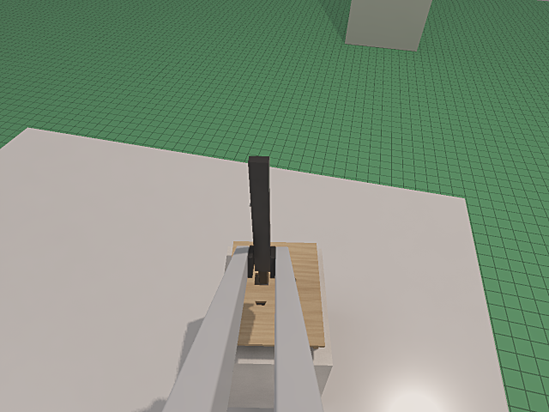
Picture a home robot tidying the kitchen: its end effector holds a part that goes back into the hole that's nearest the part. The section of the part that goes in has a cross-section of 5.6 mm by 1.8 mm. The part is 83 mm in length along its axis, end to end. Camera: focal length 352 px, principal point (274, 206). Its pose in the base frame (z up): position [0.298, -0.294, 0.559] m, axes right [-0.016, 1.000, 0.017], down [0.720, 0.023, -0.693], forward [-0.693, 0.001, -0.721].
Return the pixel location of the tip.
(263, 282)

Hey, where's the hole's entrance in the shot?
(260, 303)

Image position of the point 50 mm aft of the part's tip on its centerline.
(261, 218)

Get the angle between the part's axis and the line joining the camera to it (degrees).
34°

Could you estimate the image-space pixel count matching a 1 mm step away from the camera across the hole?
1.6

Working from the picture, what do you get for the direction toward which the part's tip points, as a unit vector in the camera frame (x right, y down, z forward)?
[0.00, 0.72, 0.70]

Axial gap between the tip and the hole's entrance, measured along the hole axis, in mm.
17.7 mm

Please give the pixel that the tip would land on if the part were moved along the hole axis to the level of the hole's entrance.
(263, 298)

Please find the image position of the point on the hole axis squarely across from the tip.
(260, 286)

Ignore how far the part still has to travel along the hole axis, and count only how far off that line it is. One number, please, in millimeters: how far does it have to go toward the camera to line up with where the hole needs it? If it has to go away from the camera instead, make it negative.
+2.6 mm

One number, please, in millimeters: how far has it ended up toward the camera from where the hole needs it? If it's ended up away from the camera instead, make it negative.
-2.6 mm

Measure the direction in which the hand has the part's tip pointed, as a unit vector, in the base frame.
[0.03, 0.02, -1.00]

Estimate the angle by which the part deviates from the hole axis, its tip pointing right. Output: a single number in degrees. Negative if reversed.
1

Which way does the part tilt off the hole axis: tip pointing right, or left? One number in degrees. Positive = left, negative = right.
-1

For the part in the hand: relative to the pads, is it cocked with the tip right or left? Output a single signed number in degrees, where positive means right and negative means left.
1

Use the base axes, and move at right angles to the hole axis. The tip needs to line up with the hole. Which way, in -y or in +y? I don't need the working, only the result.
-y

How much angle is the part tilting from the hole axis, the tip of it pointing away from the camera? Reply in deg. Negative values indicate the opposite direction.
-2

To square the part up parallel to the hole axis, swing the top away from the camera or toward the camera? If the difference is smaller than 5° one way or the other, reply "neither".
neither

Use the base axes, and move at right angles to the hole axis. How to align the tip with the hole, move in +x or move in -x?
+x

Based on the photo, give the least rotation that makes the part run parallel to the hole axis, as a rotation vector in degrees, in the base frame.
[-1, 2, 0]
